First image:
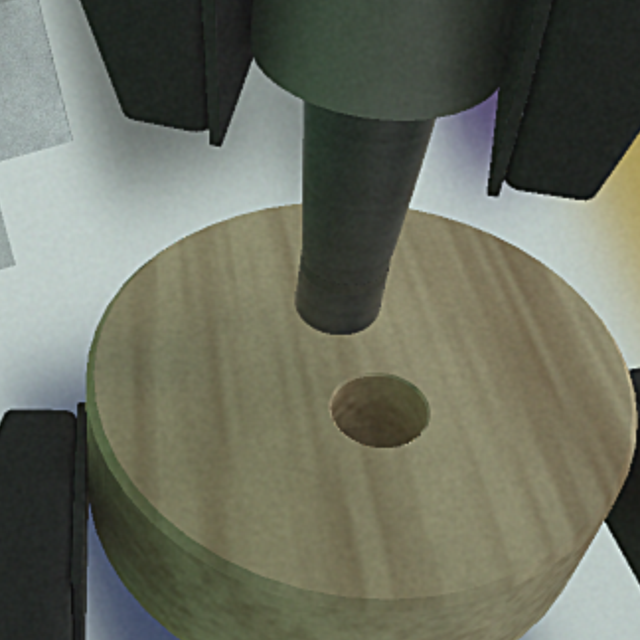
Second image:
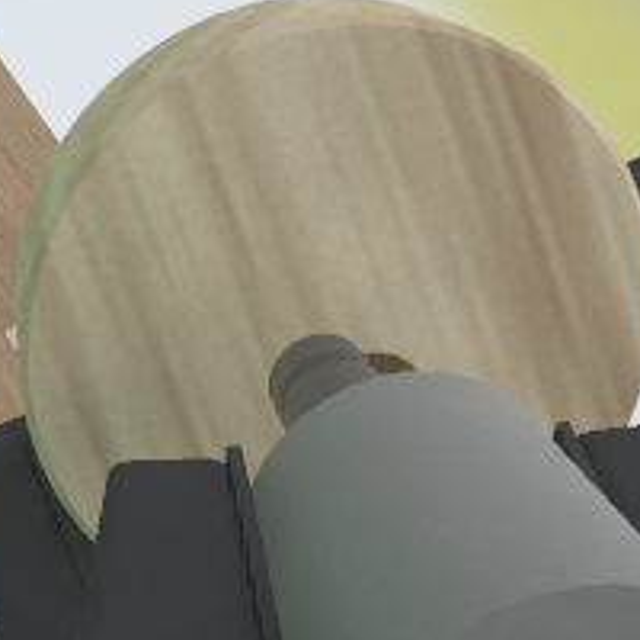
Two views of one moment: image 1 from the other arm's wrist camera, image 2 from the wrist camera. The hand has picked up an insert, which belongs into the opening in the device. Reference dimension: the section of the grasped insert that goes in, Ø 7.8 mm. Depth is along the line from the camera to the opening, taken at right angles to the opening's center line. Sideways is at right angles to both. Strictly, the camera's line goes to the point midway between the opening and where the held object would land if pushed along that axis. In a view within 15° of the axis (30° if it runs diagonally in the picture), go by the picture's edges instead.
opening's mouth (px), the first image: (379, 409)
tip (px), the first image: (336, 306)
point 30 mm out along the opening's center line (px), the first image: (444, 130)
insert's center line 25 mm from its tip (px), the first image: (376, 63)
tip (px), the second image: (318, 380)
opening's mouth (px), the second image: (371, 404)
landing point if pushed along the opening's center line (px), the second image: (301, 352)
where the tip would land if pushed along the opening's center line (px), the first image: (326, 359)

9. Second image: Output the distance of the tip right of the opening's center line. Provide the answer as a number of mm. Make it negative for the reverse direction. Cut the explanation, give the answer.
-5.9

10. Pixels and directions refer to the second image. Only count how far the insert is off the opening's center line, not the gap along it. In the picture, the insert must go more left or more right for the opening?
More right

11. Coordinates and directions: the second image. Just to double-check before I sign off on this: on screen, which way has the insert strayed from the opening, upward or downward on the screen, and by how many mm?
Upward, 4.9 mm

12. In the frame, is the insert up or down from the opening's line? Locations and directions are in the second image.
It's up from the line in the frame.

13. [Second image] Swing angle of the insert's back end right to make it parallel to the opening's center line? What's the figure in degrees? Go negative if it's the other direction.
0.0
